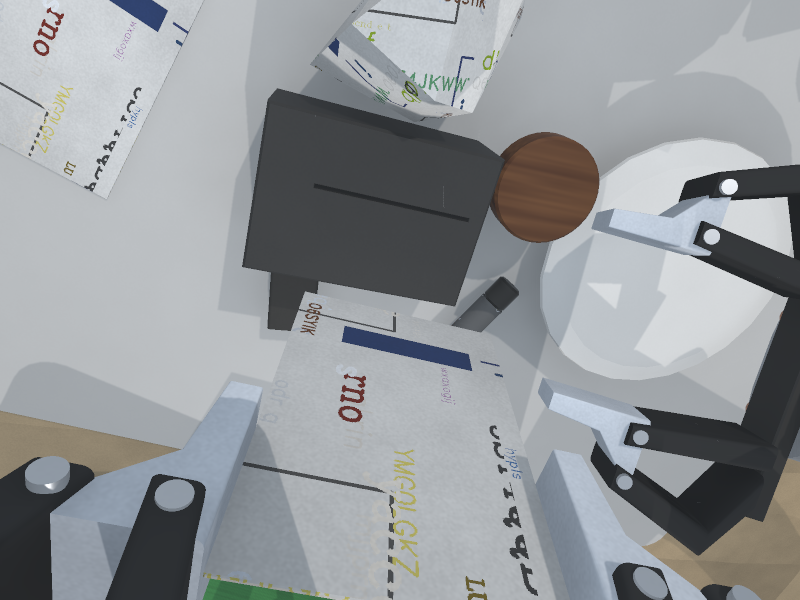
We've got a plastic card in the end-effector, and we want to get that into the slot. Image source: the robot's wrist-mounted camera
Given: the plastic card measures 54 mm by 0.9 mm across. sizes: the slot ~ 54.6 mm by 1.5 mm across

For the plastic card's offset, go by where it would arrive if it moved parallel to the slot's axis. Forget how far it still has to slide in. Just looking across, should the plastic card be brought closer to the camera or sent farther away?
closer
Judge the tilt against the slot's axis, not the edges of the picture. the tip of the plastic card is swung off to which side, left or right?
right
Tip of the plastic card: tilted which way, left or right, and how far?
7° to the right
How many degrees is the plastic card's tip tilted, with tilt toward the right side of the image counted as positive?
7°
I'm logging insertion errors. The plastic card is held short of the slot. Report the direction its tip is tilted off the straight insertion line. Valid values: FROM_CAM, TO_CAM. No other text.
FROM_CAM
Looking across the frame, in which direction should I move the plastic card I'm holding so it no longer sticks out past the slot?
To the right.
